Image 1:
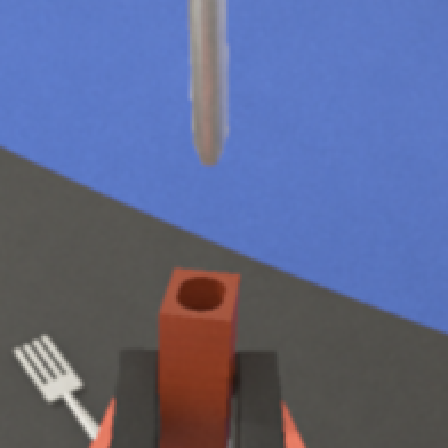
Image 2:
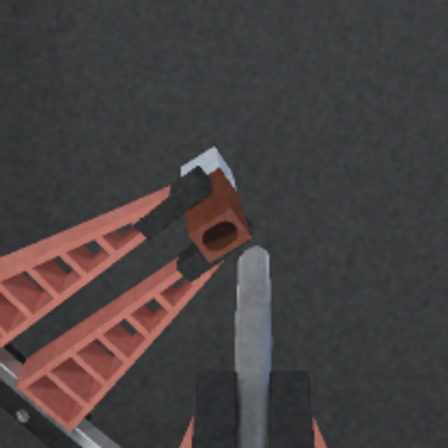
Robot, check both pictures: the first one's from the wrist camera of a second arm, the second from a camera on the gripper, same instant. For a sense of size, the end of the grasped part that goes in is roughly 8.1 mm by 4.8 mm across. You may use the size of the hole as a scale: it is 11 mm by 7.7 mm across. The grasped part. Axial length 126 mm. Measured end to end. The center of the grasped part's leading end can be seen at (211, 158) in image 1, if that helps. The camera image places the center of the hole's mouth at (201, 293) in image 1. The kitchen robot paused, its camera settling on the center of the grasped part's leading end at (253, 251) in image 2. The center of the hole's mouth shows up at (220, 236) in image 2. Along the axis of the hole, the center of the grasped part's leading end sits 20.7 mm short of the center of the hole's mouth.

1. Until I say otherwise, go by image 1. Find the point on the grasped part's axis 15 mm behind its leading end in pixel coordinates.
(209, 73)

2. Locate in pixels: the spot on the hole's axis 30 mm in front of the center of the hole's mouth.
(207, 121)

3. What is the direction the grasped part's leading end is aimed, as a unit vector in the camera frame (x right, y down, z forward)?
[0.01, 0.93, 0.36]

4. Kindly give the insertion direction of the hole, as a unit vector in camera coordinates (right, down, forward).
[-0.05, 0.97, 0.24]

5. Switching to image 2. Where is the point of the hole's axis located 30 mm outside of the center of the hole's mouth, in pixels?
(230, 285)

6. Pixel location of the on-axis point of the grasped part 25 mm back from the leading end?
(253, 301)

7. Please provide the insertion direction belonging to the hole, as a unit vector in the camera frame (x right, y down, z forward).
[-0.16, -0.20, 0.97]

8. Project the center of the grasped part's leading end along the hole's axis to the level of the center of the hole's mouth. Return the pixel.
(244, 220)

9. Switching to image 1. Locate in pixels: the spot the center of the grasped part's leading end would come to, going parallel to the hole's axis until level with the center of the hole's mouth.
(207, 268)

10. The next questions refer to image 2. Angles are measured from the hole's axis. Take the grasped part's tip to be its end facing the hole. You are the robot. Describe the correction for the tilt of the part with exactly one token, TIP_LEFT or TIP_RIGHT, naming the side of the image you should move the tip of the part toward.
TIP_LEFT

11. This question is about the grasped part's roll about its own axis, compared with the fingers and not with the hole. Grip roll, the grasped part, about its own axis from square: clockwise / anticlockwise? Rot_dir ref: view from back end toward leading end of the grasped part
Anticlockwise

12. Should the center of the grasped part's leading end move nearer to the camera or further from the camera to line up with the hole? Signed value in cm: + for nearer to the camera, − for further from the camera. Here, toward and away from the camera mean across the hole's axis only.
-0.29

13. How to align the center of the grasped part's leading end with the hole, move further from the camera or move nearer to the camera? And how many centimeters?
0.29 cm further

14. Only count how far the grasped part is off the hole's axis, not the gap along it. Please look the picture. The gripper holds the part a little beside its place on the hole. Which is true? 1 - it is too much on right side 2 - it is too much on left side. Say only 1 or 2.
1

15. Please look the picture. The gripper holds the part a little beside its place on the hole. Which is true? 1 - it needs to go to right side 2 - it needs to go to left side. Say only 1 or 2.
2

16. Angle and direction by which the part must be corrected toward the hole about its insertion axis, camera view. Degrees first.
6° counterclockwise

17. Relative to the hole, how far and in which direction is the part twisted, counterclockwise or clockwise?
It's twisted 6° clockwise.
